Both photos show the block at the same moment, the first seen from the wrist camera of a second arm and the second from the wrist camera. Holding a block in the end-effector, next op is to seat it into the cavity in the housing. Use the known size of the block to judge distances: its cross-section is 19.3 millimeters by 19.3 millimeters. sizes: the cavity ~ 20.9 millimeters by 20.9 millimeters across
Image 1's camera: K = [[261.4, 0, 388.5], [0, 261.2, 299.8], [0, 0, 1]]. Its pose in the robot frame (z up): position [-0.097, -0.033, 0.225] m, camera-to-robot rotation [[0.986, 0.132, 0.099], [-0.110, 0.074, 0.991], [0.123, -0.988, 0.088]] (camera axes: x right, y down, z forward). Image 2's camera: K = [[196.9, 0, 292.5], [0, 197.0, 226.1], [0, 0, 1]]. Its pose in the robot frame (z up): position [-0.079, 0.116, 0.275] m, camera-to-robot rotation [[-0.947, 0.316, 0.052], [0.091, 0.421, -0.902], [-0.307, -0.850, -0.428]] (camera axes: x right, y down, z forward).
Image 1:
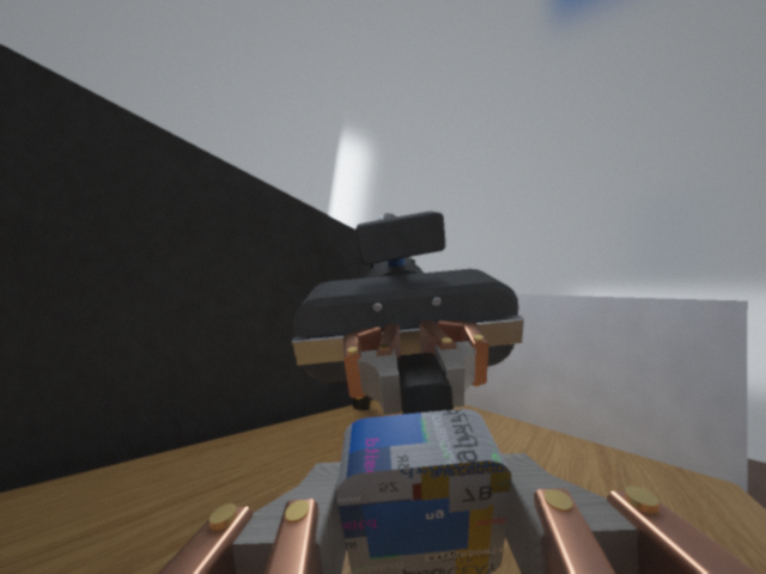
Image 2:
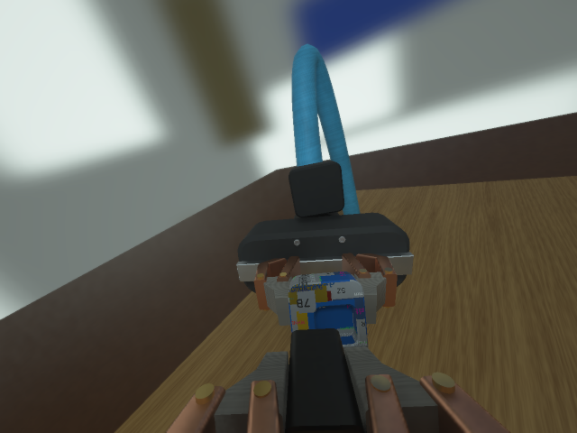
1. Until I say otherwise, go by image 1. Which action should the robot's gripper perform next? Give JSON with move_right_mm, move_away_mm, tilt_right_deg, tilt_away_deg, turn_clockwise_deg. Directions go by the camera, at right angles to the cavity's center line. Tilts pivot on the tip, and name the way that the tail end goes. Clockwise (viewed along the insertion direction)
{"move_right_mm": -12.3, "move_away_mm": 2.9, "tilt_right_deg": 0, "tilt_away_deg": -10, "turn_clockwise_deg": -1}

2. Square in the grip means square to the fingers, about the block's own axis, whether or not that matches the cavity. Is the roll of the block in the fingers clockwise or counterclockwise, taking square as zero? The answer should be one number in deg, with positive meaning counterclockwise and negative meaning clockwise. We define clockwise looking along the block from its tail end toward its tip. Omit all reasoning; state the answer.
0
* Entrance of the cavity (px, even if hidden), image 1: [403, 476]
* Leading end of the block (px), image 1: [428, 408]
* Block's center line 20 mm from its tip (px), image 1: [420, 383]
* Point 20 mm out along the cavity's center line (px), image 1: [397, 424]
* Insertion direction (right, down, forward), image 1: [0.05, 0.33, -0.94]
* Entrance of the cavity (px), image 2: [336, 326]
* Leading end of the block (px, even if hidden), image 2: [316, 348]
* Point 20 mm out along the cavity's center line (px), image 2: [345, 353]
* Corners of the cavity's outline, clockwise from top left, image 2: [314, 308], [355, 305], [358, 344], [318, 347]
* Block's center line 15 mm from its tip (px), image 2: [319, 385]
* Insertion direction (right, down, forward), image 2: [0.04, -0.05, 1.00]
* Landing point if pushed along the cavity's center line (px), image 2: [312, 320]
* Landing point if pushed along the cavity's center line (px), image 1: [442, 462]
